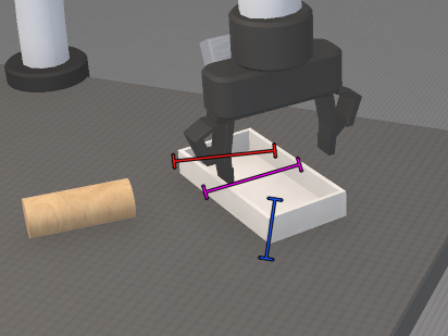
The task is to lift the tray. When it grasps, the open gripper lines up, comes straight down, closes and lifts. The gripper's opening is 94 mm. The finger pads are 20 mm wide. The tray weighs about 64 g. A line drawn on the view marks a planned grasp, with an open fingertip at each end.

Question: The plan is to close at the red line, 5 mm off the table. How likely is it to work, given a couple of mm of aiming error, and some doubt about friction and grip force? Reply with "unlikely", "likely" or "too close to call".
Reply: unlikely
